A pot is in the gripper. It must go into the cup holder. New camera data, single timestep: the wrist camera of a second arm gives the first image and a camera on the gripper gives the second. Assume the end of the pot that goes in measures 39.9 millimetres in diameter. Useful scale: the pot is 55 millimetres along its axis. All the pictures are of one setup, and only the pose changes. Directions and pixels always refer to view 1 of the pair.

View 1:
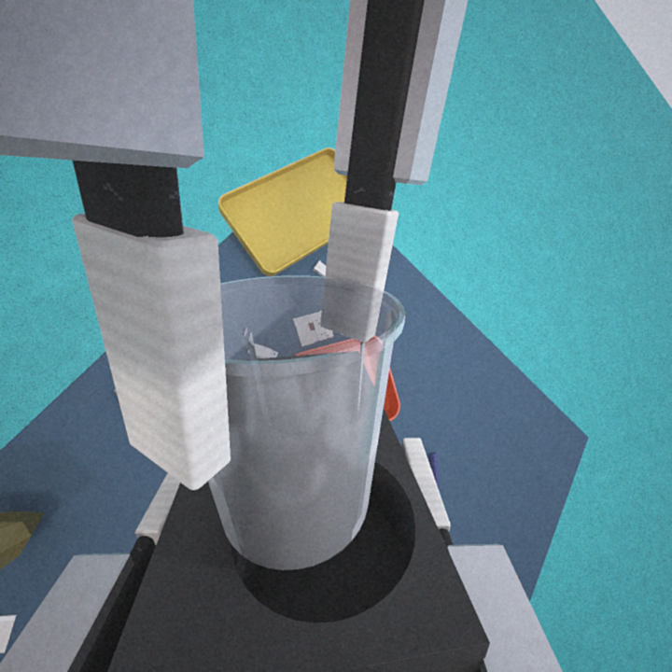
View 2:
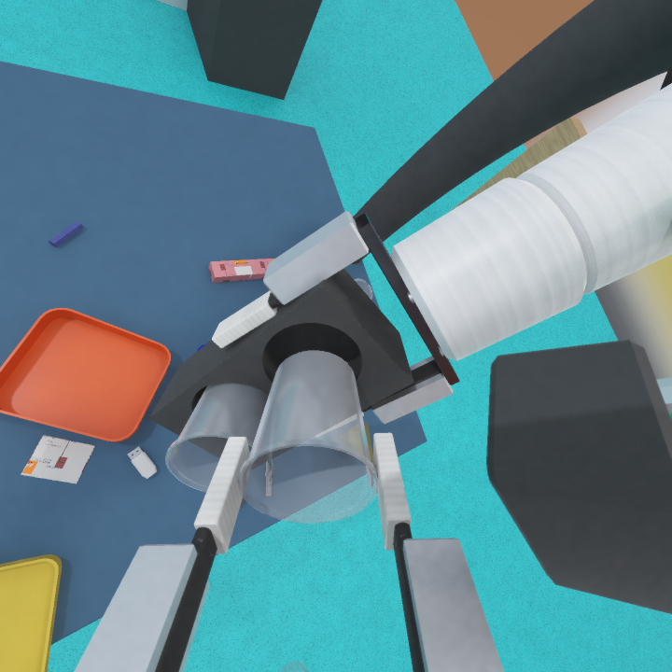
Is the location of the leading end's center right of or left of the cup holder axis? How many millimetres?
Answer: 7 mm left

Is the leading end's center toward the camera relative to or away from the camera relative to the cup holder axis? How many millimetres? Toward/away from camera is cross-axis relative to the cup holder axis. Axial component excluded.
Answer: 4 mm away

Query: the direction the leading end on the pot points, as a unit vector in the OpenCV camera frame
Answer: [0.00, 0.91, 0.42]

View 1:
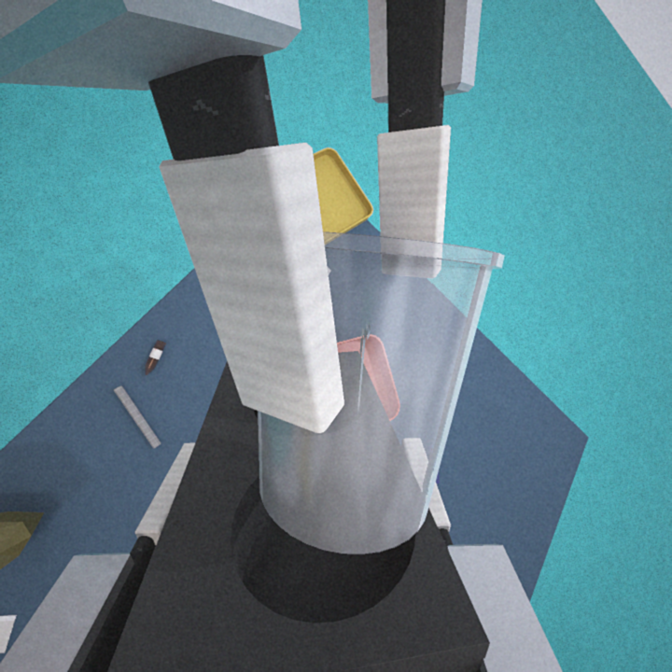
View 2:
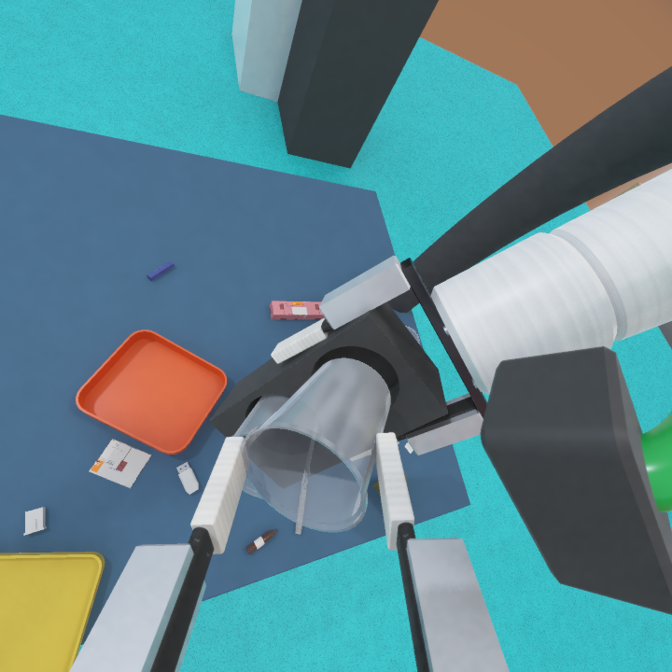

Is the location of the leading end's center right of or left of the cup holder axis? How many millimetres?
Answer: 5 mm right

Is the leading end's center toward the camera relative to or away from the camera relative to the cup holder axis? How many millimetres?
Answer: 4 mm toward

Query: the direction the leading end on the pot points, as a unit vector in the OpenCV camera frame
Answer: [-0.09, 0.97, 0.22]

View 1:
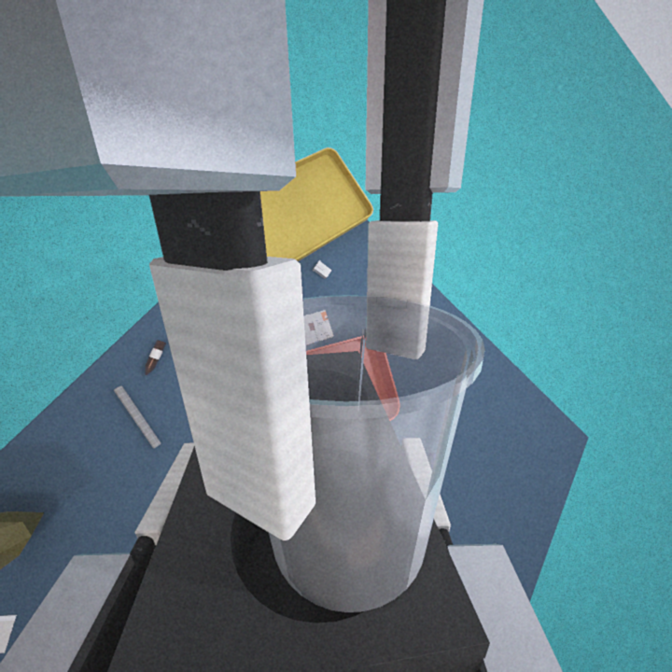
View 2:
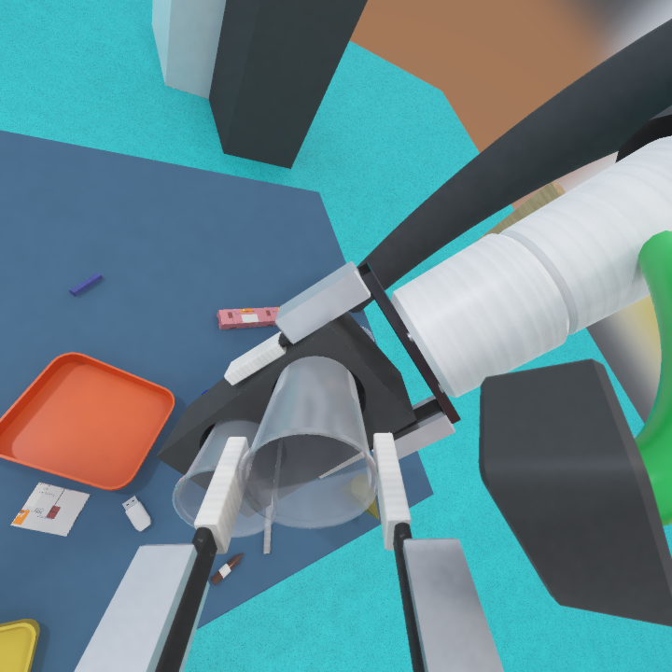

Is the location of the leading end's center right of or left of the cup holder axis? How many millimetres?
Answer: 7 mm right

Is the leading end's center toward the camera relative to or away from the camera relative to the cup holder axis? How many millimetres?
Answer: 3 mm toward

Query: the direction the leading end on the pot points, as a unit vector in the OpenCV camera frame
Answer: [0.02, 0.92, 0.40]

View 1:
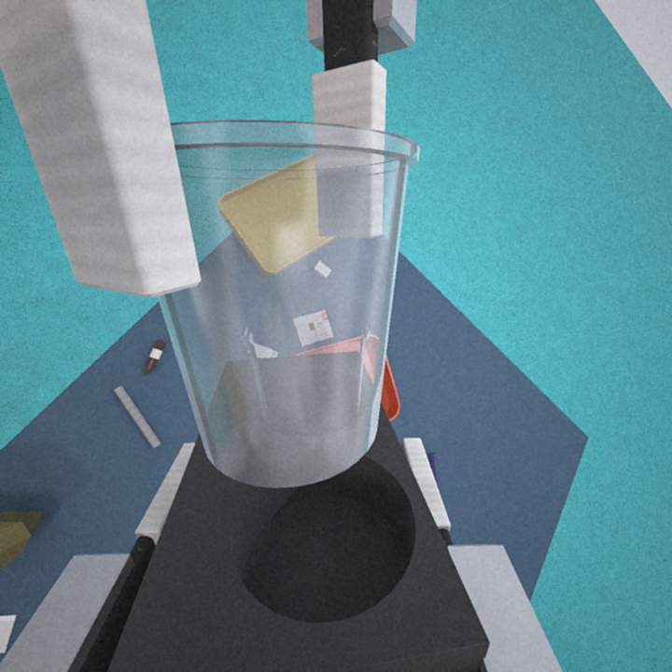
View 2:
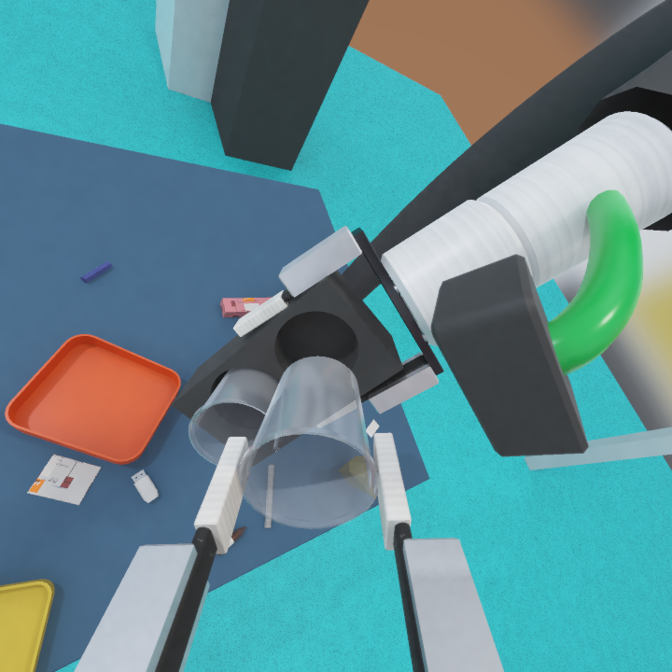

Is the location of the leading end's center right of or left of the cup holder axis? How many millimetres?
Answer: 6 mm left

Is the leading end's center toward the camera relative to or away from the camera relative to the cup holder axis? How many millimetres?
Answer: 2 mm away

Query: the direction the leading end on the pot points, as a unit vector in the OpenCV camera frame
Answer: [0.02, 0.93, 0.38]

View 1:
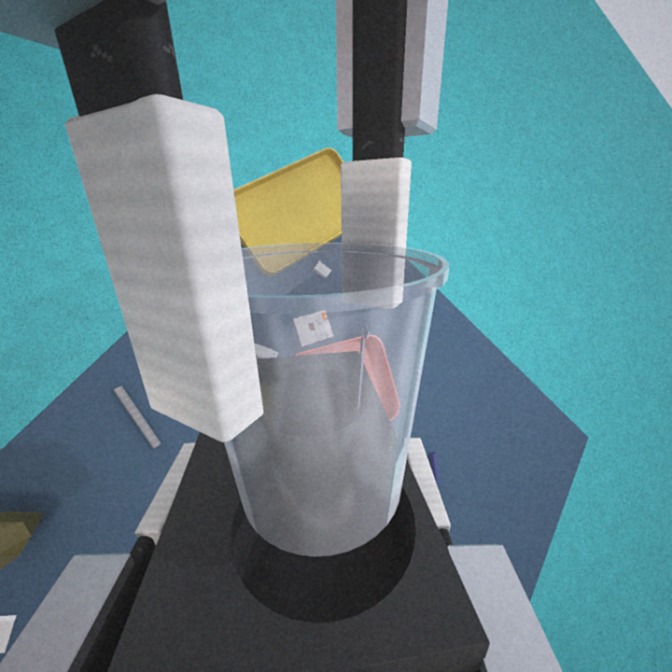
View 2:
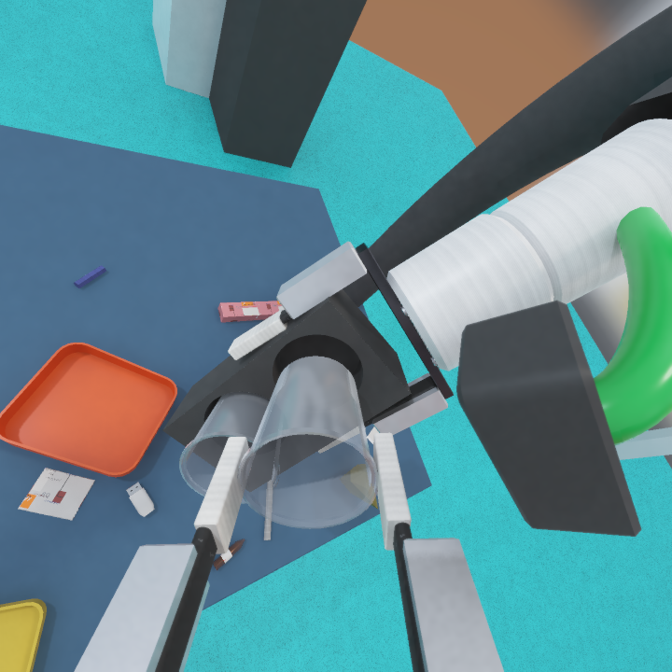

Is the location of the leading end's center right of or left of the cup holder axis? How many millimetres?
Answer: 0 mm

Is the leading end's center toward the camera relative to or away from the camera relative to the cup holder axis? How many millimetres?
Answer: 0 mm

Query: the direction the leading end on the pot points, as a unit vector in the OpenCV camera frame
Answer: [0.02, 0.92, 0.40]
